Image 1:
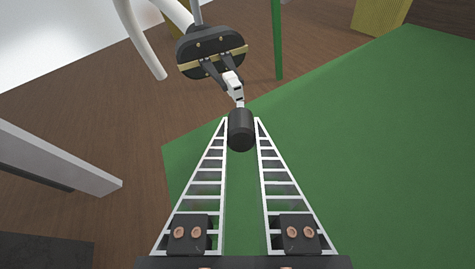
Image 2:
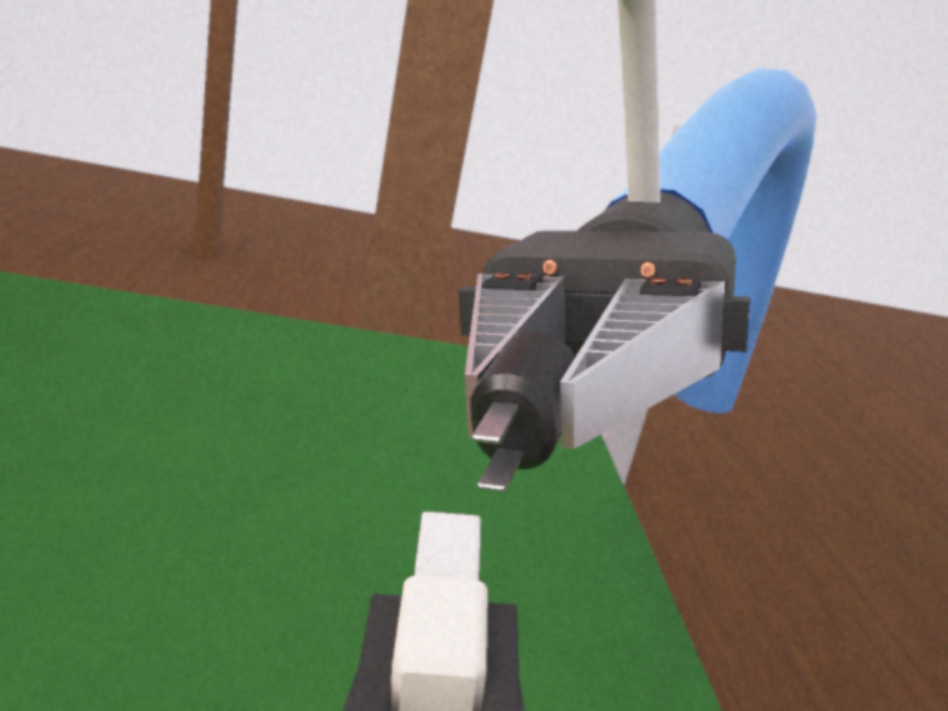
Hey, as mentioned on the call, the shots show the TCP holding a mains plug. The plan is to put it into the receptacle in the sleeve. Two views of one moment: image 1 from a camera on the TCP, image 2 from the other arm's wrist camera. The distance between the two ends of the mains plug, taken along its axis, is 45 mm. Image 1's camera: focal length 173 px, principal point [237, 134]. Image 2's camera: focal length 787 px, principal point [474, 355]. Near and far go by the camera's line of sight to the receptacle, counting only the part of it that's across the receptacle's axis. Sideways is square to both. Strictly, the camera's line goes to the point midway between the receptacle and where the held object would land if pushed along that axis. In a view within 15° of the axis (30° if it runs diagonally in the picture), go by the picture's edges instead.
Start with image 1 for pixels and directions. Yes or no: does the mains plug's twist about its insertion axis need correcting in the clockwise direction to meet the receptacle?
No
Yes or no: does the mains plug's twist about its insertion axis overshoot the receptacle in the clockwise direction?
Yes
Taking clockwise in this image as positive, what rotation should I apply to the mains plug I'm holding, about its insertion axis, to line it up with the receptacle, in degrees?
-10°
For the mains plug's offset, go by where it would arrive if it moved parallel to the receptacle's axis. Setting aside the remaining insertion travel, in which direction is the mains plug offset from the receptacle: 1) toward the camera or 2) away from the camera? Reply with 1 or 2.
1
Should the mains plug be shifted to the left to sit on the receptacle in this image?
No
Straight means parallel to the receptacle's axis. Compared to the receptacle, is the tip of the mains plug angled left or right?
Right.
